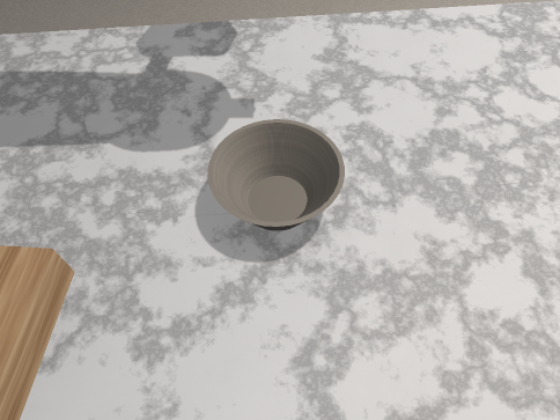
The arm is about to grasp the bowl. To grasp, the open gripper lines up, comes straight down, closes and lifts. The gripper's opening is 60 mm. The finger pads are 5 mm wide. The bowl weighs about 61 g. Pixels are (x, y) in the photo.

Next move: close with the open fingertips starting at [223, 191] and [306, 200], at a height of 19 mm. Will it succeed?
No
